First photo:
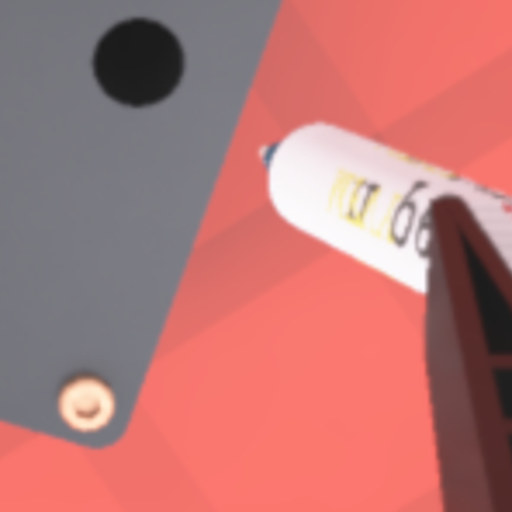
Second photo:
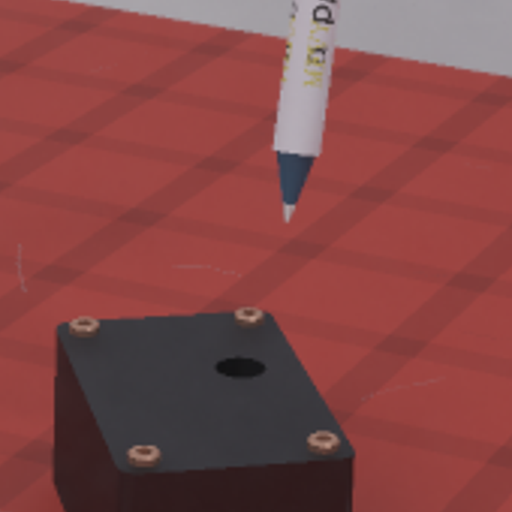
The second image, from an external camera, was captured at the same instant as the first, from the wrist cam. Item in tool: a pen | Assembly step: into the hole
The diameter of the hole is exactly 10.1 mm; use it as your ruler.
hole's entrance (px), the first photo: (138, 62)
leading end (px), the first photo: (264, 152)
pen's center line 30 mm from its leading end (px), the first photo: (394, 212)
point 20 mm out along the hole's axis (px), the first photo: (153, 125)
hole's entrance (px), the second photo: (240, 367)
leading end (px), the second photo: (287, 221)
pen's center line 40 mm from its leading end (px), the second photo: (314, 19)
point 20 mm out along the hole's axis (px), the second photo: (244, 273)
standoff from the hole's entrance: 29.0 mm
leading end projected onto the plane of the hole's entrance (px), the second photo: (281, 357)
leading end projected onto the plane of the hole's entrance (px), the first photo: (229, 57)

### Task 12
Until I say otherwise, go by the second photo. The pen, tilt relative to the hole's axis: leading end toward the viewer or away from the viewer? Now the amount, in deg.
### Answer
toward, 16 degrees

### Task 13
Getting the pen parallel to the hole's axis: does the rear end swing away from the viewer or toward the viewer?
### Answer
toward

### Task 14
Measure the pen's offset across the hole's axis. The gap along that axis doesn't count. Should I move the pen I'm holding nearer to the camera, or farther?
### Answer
I should move it nearer.

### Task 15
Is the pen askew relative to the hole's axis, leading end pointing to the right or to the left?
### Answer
left

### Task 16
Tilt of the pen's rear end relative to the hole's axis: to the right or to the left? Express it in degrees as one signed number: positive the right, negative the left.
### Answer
5

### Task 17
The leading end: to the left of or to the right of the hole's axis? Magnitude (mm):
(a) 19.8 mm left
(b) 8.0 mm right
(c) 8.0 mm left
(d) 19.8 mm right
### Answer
b

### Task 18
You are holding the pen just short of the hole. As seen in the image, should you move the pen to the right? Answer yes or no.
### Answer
No
